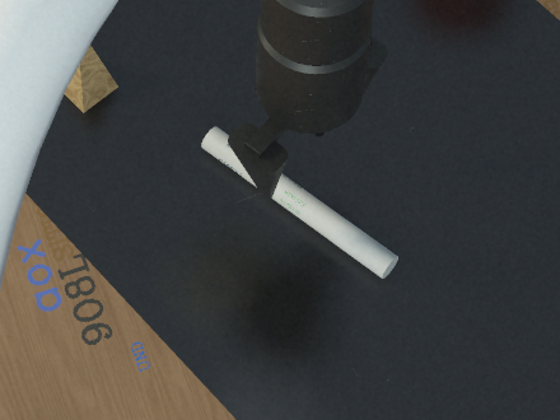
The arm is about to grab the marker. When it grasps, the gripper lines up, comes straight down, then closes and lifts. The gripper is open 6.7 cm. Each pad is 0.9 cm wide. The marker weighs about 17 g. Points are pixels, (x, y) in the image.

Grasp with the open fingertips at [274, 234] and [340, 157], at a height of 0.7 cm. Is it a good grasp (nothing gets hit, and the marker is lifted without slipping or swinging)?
Yes.
